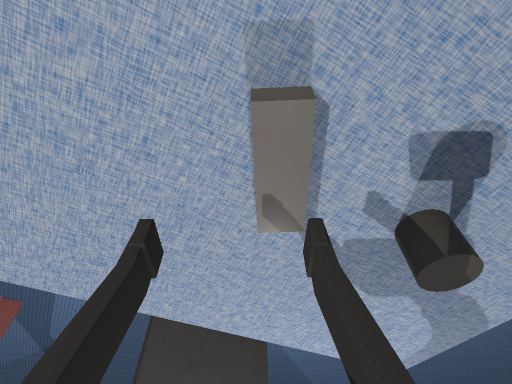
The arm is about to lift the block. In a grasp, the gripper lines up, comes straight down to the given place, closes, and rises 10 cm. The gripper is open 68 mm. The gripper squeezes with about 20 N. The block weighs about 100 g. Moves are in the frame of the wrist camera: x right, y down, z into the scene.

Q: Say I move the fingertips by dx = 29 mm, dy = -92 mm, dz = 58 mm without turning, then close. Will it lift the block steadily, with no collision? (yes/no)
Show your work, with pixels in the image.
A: Open fingertips: (231, 84) and (334, 84)
Their height above the table: 7 mm
Way in: clear.
The fingers overlap it by 16 mm from their tips.
Width at the pads: 41 mm
Once gripped, the pads press on it head-on.
Weight: about 100 g
Center of mass: (280, 168), 59 mm horizontally from the middle of where it's gripped
The pads can hold that.
Answer: yes

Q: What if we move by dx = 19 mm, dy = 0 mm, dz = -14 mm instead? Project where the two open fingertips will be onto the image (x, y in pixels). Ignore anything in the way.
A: (193, 241) and (355, 240)

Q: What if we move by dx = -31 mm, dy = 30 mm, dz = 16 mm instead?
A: (111, 288) and (241, 287)

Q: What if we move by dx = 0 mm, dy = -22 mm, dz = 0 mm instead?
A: (159, 188) and (305, 187)

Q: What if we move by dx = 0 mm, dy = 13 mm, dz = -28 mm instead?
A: (135, 283) and (317, 282)

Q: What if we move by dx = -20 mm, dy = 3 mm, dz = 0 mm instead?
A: (116, 242) and (261, 241)

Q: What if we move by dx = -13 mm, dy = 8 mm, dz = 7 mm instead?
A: (136, 251) and (276, 250)

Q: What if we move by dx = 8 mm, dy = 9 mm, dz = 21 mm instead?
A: (186, 246) and (312, 245)

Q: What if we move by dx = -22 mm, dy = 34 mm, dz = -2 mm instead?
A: (110, 311) and (258, 310)
